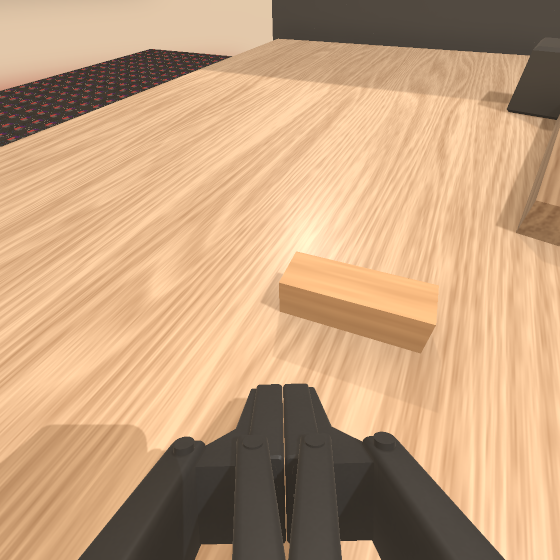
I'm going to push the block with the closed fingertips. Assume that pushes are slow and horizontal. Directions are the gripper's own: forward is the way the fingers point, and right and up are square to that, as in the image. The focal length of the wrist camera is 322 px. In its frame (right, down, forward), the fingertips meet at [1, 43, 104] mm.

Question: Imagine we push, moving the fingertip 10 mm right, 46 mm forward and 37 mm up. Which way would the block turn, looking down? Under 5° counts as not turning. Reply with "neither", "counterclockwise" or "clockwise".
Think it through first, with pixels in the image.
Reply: The push goes from [283, 414] to [302, 281].
In the image, it goes mostly up.
The center of mass is at [354, 299]. Projected to the push's height, it's at [356, 292].
The push's line passes left of the center of mass.
Pushing up, left of the center of mass, turns it clockwise.
Answer: clockwise

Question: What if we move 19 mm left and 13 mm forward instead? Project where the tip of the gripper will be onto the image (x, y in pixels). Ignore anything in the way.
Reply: [229, 396]

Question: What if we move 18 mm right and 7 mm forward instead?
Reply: [334, 403]
